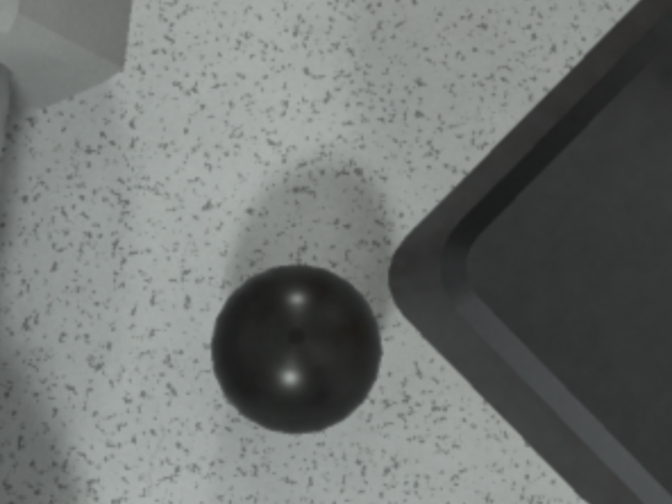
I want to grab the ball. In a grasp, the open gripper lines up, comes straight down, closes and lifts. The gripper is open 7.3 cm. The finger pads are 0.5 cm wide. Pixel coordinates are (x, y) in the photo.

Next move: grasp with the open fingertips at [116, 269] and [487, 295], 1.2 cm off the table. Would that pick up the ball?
No
